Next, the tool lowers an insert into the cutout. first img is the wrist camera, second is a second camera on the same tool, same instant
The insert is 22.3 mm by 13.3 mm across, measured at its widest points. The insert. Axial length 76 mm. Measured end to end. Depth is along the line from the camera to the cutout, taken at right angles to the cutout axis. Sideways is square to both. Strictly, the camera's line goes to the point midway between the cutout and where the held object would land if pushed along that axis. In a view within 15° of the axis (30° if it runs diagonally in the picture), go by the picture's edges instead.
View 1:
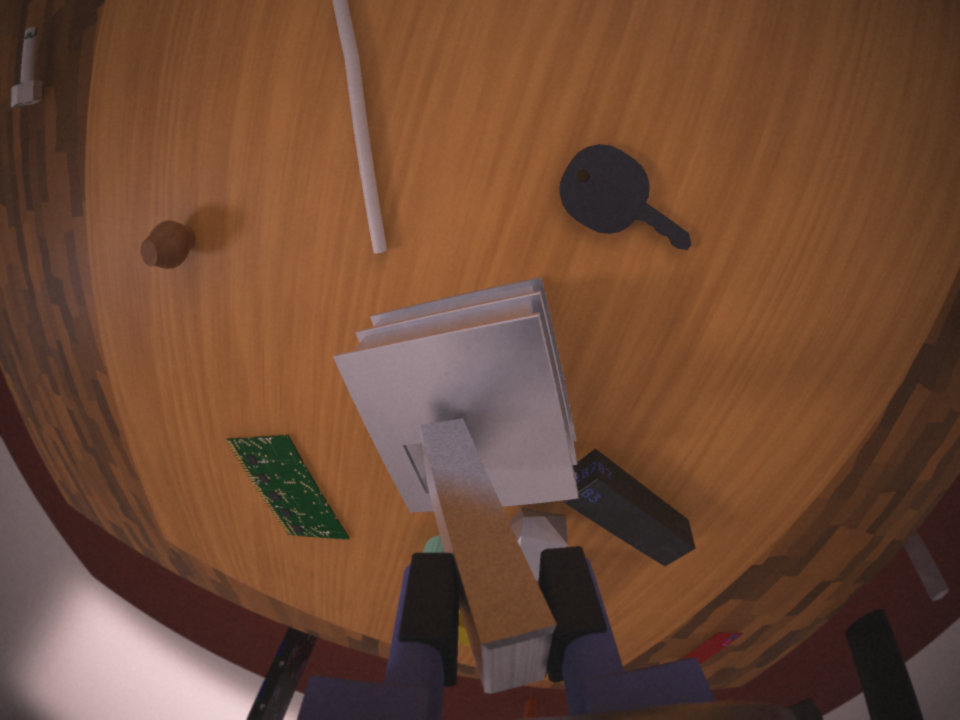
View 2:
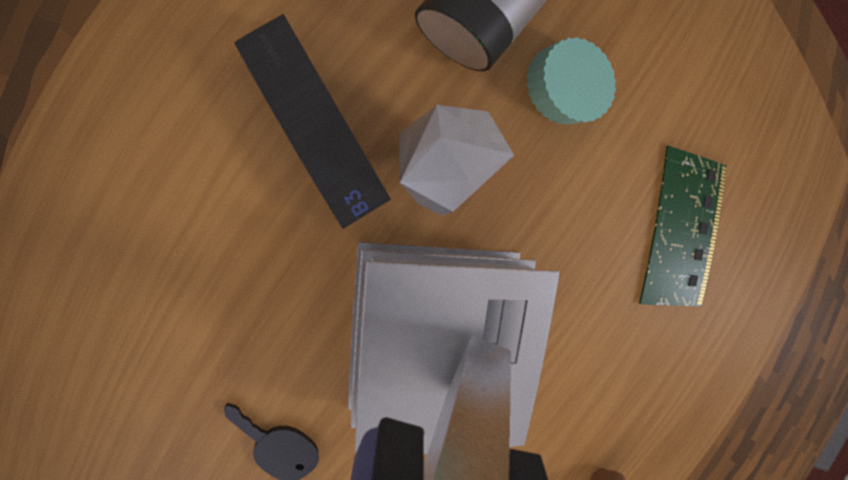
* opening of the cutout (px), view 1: (433, 469)
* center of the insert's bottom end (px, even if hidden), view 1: (443, 449)
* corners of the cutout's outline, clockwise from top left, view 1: (402, 445), (442, 440), (463, 491), (426, 493)
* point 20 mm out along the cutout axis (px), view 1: (418, 511)
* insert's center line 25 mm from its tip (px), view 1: (460, 500)
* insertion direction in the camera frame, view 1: [0.15, -0.47, 0.87]
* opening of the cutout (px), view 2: (503, 333)
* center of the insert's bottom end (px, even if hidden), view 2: (478, 371)
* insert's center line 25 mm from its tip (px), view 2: (471, 407)
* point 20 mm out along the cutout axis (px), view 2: (529, 357)
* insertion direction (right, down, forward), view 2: [-0.23, -0.17, 0.96]
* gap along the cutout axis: 4.7 mm
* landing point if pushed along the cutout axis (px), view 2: (473, 365)
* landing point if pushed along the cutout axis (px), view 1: (446, 440)
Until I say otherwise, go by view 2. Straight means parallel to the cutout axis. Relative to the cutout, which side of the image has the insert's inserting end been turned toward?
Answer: Right
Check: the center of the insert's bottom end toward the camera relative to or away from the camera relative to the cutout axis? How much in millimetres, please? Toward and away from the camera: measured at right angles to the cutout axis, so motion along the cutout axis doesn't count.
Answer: away, 1.7 mm
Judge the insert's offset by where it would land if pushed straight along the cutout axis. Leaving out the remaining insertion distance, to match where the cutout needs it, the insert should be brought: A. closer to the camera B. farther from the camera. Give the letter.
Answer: A
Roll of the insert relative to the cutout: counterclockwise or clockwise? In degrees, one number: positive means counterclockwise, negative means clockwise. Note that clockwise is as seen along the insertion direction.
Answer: -14.2
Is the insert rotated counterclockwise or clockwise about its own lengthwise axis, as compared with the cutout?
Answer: clockwise
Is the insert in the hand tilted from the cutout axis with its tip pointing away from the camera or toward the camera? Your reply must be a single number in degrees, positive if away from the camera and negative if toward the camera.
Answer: +17.7
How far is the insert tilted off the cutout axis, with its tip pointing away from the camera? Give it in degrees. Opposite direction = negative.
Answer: +17.7
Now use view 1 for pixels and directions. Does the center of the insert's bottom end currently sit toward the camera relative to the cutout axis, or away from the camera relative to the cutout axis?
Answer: toward
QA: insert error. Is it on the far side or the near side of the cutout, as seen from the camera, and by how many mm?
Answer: Near side, 14.5 mm
